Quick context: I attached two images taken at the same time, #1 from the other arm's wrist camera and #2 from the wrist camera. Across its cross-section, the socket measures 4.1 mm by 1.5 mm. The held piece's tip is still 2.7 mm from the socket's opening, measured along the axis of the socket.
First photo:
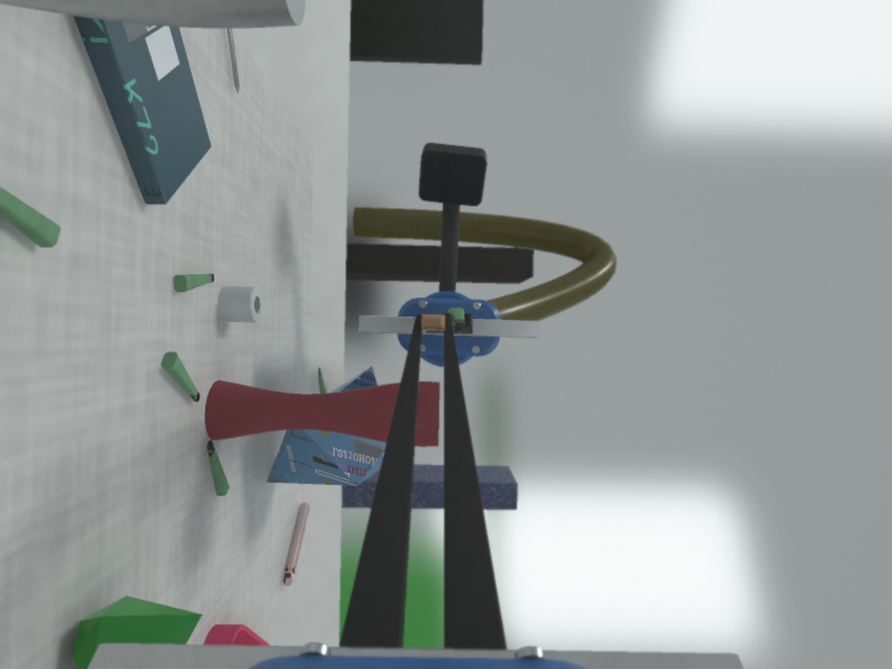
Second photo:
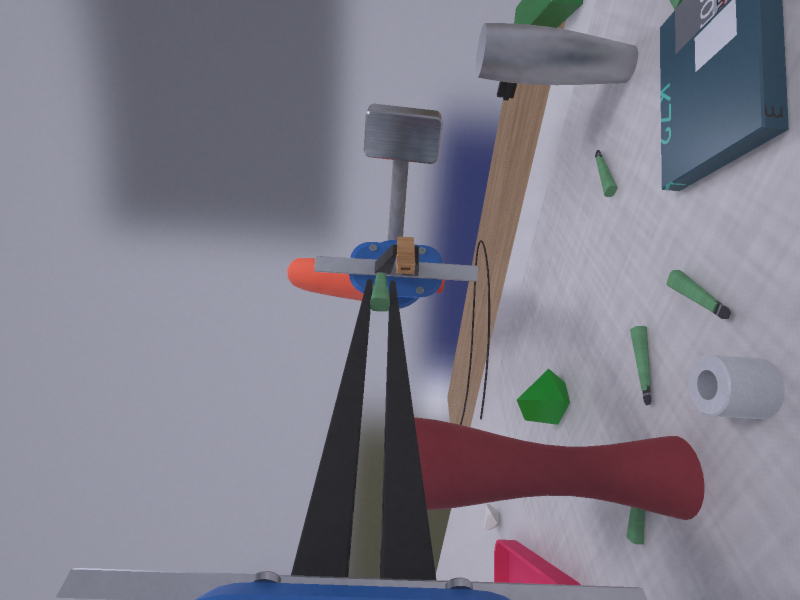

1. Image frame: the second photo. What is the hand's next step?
Tilt the held piece's tail end 9.7° away from the camera, pivoting on its tip. Shift the held piece 10 mm right and 1 mm away from the camera. Then push it straight in.
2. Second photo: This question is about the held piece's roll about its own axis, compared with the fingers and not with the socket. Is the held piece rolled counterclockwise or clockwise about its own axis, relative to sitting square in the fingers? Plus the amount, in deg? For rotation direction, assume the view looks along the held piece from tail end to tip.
clockwise, 0.4°
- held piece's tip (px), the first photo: (460, 324)
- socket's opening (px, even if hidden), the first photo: (433, 323)
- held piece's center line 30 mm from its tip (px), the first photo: (456, 314)
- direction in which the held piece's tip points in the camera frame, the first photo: [0.03, 0.16, -0.99]
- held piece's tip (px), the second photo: (381, 270)
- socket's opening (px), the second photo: (405, 269)
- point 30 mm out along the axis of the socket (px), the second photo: (406, 310)
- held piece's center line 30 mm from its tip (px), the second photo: (380, 301)
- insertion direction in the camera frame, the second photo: [0.00, -0.57, 0.82]
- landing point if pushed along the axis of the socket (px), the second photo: (381, 267)
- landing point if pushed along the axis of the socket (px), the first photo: (460, 324)
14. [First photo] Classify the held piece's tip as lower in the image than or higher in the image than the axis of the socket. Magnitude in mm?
0 mm
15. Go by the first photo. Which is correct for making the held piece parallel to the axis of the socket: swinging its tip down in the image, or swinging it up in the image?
up
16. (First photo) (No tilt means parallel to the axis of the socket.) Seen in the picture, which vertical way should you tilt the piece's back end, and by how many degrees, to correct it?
Down, 9.8°
